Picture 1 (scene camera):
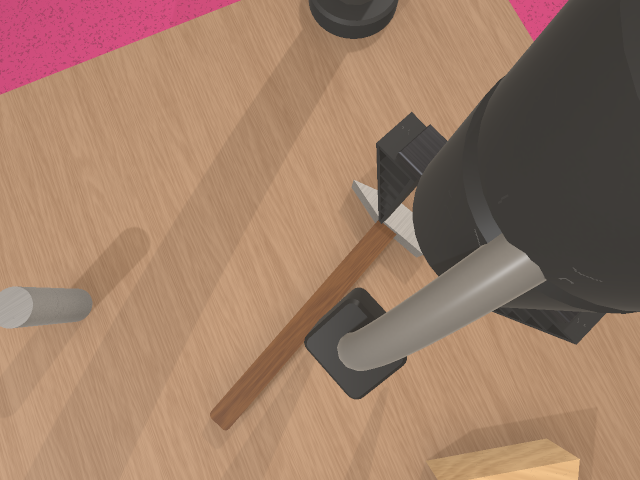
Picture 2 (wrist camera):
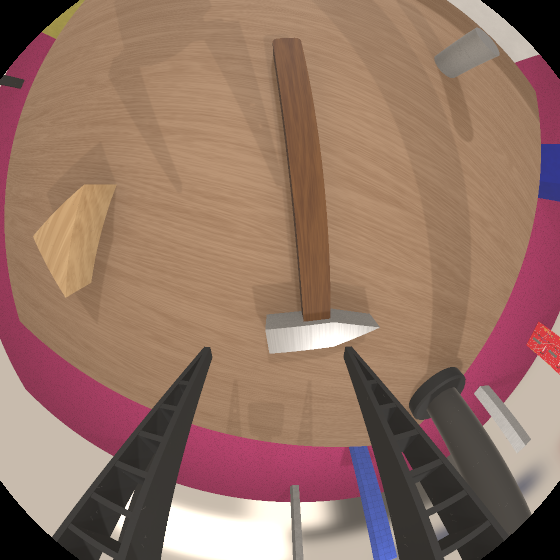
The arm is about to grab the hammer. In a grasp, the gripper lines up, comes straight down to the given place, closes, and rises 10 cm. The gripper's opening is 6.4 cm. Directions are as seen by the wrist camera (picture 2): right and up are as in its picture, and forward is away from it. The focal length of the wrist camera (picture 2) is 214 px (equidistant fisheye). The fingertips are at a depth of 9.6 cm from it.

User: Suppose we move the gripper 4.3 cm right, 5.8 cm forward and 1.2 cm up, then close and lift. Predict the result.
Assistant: It's held firmly, and lifts cleanly.

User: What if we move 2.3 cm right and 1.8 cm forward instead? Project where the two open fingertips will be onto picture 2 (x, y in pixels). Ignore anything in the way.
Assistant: [262, 343] and [372, 339]

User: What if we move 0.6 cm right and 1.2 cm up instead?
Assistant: [222, 329] and [357, 328]
